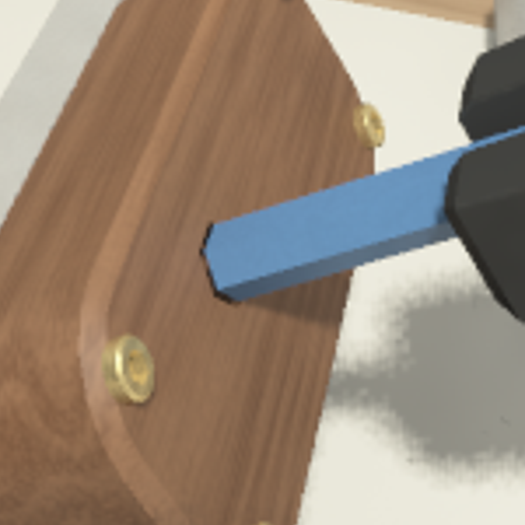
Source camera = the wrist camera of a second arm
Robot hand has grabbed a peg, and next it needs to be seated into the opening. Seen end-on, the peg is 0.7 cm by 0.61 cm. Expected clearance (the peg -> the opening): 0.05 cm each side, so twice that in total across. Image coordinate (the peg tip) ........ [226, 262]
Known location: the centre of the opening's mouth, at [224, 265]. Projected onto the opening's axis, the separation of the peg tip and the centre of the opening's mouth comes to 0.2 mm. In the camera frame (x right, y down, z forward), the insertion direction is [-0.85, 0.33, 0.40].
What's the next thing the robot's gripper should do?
It's lined up and straight, so push it straight in.
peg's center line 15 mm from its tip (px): [375, 217]
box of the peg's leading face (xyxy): [206, 226, 246, 299]
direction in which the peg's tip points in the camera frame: [-0.85, 0.33, 0.41]
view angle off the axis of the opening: 62 degrees
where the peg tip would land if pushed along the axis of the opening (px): [225, 263]
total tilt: 0 degrees
